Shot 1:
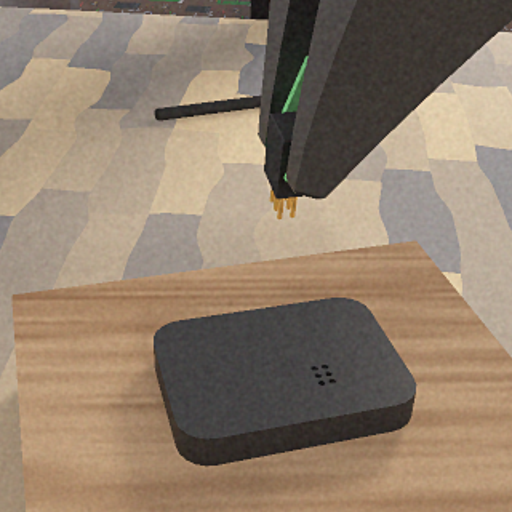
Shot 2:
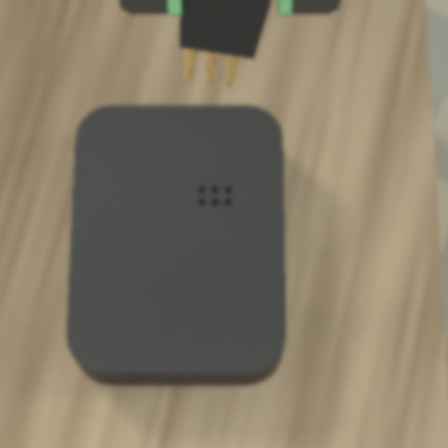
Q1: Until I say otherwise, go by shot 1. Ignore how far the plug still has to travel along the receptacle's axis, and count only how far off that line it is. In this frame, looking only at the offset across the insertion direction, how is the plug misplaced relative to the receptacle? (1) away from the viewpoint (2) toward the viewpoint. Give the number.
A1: 2
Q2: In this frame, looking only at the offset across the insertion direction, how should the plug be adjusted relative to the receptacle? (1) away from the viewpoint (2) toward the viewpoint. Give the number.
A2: 1
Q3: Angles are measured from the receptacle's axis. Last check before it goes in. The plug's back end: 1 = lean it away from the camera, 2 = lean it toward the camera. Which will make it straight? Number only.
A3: 1
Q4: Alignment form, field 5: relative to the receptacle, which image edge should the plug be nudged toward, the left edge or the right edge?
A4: Right edge
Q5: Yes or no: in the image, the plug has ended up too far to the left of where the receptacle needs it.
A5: Yes
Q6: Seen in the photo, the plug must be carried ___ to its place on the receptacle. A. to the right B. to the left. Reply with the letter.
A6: A
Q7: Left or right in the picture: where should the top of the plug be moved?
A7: Left
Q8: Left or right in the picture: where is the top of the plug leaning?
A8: Right
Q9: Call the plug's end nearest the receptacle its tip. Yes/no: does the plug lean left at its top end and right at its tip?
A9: no
